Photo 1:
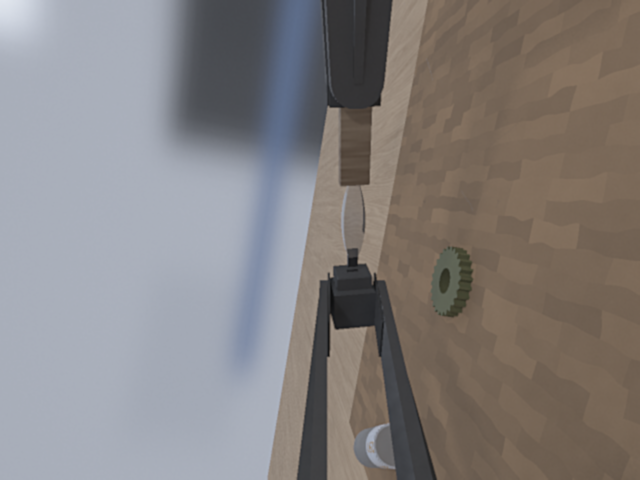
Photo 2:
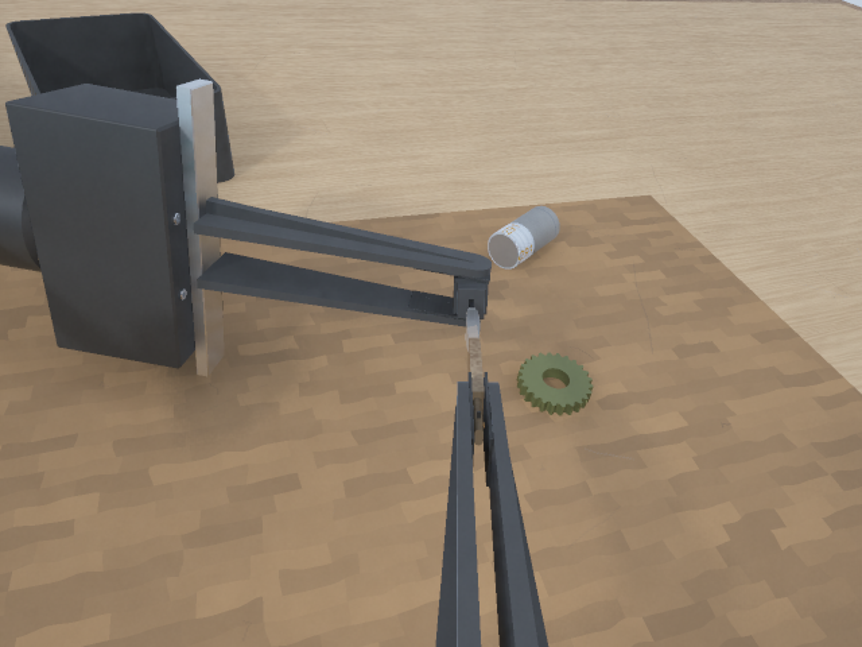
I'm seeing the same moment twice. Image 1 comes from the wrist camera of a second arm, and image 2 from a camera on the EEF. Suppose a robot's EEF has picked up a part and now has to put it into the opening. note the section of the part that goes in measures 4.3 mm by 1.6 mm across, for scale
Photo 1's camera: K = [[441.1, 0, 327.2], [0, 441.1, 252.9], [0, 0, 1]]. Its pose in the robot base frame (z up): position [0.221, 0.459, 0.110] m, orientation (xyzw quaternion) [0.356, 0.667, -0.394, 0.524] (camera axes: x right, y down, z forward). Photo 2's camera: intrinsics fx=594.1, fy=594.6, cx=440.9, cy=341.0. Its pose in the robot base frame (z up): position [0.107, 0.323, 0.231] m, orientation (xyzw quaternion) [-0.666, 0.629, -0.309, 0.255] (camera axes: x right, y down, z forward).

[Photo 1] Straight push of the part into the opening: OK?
Yes. It's lined up and straight, so push it straight in.
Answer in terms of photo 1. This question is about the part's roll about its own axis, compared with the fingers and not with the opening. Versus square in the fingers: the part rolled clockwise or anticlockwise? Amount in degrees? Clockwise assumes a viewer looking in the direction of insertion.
Can't tell exactly from this view: somewhere between 8° clockwise and 24° anticlockwise. I'd look again from closer, or from another side.
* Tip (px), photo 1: [352, 266]
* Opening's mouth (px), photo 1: [352, 270]
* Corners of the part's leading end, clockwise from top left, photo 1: [347, 265], [357, 264], [358, 266], [347, 267]
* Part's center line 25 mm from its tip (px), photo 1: [353, 209]
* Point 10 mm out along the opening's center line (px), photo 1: [352, 248]
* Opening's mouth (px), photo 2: [471, 304]
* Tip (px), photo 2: [471, 306]
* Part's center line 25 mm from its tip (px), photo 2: [473, 337]
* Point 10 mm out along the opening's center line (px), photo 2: [471, 315]
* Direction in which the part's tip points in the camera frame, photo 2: [0.02, -0.51, 0.86]
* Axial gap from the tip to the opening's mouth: 2.1 mm
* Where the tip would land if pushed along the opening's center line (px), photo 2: [471, 304]
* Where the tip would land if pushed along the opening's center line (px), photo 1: [352, 270]
